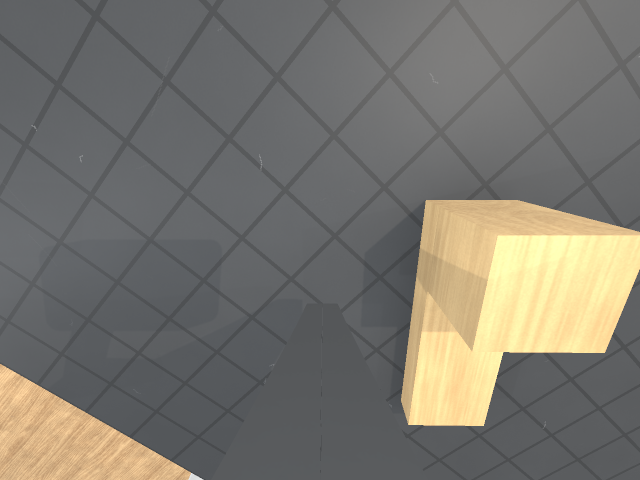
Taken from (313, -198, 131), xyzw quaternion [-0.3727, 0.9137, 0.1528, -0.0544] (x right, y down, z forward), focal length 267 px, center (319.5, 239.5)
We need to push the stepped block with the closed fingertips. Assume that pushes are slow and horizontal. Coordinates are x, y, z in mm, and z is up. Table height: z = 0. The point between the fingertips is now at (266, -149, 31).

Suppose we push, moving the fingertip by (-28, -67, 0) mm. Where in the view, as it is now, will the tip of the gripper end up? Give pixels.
(491, 254)

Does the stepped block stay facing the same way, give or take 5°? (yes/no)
no
